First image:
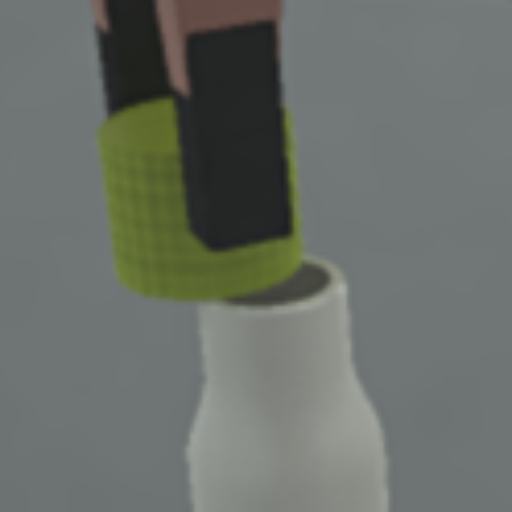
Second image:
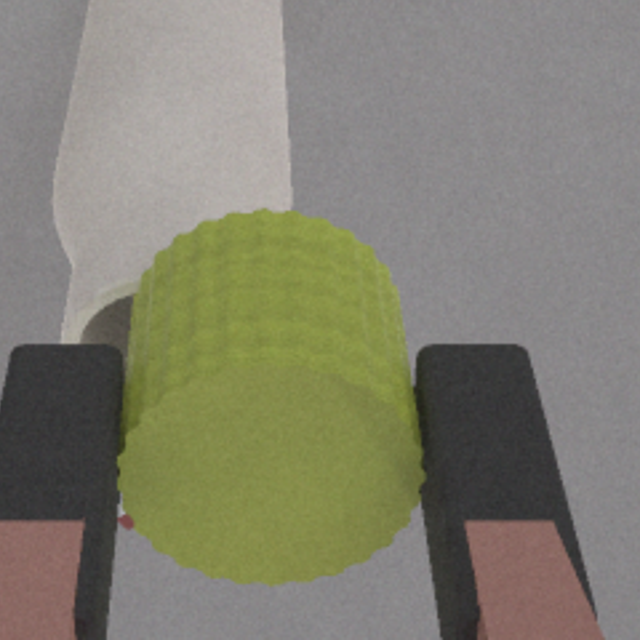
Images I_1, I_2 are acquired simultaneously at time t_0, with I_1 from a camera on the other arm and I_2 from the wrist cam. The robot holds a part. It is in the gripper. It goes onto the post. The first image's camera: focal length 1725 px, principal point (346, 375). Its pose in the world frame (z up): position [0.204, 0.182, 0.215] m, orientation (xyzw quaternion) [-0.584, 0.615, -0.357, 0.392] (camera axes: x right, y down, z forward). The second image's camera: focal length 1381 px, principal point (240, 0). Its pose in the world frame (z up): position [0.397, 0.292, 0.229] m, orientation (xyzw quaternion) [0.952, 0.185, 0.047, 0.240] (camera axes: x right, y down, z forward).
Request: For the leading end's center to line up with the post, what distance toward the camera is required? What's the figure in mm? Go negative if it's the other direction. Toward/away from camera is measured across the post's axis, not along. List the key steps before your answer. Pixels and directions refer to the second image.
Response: The second image: leading end at (266, 317), post at (161, 356)
The first image: leading end at (210, 263), post at (270, 282)
Let g be the gap along the axis, d the offset away from the second image's camera, and s the offset to the right in the second image
s ≈ 10.7 mm
In the second image it looks -4.4 mm out along the axis: 0.68 g + 0.73 d - 0.04 s = -4.4
In the first image it looks -8.5 mm across the axis (right is positive): 0.96 d - 0.29 s = -8.5
Solving: g = 0.2 mm, d = -5.6 mm
Answer: -5.6
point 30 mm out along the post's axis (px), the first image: (251, 73)
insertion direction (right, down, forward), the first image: [0.07, 0.90, 0.44]
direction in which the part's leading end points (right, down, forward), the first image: [0.07, 0.90, 0.44]
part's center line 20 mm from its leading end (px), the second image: (270, 469)
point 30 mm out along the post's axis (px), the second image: (143, 606)
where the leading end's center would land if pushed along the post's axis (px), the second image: (266, 316)
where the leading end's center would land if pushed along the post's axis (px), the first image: (210, 264)
